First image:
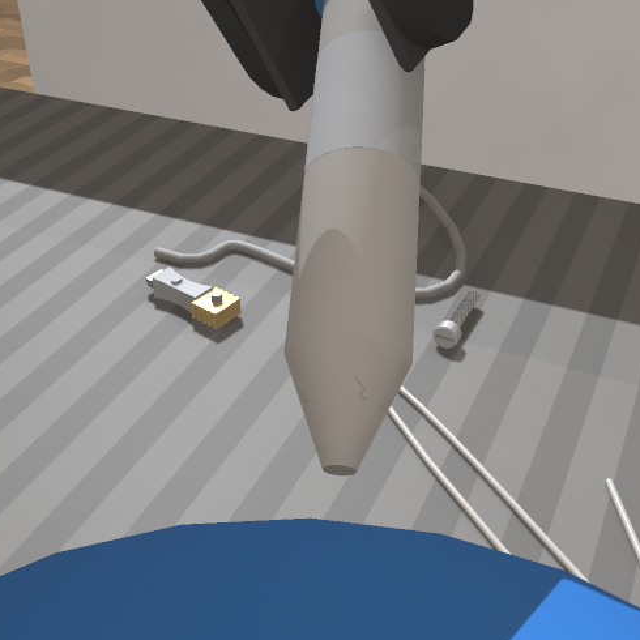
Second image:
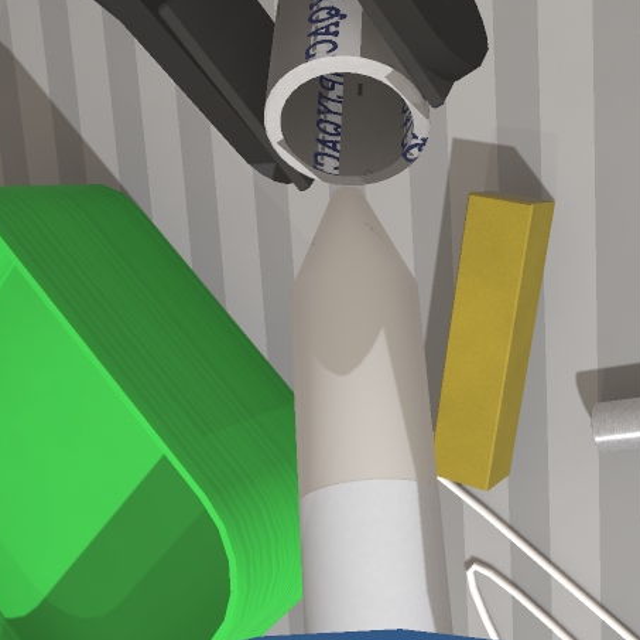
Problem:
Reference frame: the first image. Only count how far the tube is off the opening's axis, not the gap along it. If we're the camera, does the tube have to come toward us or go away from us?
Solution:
toward us
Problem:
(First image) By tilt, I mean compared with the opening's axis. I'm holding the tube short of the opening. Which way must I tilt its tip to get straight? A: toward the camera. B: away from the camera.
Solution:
B
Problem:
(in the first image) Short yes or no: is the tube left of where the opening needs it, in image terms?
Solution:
No
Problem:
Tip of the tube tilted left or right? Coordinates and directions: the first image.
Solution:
Left
